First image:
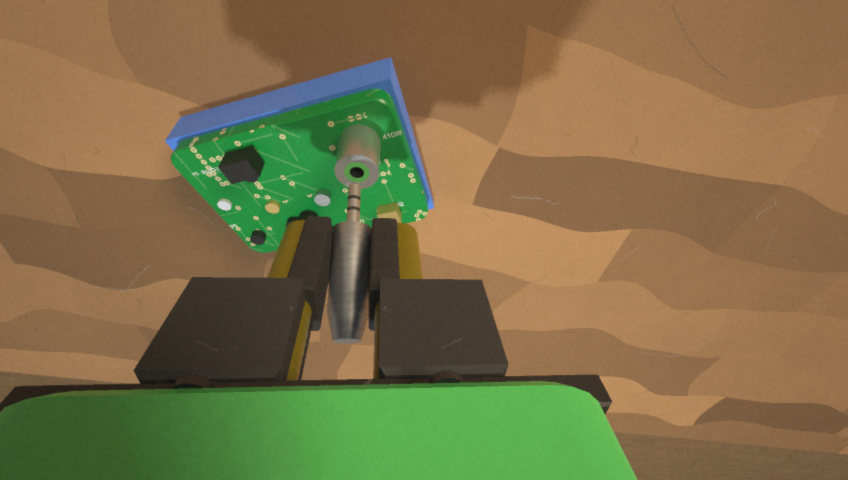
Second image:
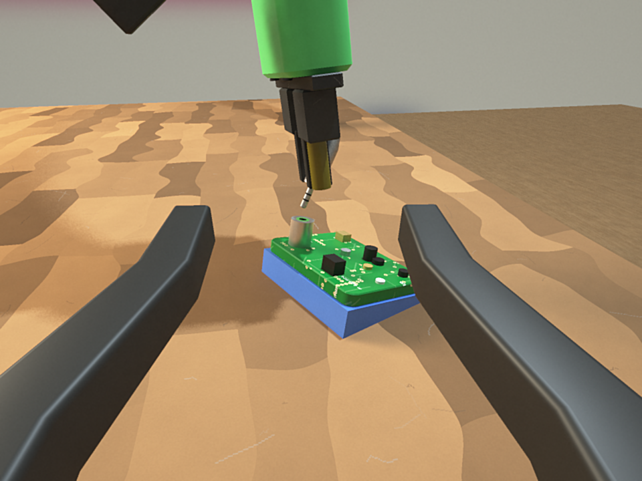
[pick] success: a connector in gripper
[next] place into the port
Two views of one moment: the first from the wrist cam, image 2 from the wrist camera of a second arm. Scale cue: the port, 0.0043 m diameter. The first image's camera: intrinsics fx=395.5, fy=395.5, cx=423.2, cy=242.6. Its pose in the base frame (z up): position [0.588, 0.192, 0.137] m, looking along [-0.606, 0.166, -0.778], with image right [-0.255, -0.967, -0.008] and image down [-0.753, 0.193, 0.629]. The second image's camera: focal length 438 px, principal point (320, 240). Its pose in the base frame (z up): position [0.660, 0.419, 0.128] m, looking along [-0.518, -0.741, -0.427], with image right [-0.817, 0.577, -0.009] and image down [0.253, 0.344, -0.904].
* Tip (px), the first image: (354, 185)
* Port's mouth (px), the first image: (356, 172)
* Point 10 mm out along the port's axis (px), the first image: (354, 195)
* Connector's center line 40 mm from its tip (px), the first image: (347, 327)
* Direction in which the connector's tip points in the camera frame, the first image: [-0.03, -0.91, 0.41]
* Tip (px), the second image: (302, 207)
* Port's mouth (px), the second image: (302, 219)
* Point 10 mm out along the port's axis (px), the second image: (305, 202)
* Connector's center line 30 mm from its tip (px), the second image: (324, 157)
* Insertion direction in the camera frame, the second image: [-0.14, 0.94, 0.33]
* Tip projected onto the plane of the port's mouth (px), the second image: (301, 219)
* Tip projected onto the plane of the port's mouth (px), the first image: (356, 169)
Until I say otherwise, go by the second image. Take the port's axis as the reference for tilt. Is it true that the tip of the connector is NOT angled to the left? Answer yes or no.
no
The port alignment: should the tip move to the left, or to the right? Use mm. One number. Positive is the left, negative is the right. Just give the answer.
-0.9
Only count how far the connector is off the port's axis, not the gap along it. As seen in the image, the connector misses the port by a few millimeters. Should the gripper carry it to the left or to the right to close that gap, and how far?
To the right, 0.9 mm
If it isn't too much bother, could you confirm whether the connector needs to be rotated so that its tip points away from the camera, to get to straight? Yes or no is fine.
Yes
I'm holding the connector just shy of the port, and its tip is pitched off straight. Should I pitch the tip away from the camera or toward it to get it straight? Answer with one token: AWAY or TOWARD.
AWAY
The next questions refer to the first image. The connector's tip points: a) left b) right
a
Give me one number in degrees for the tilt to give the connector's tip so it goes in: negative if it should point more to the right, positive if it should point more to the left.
-3°
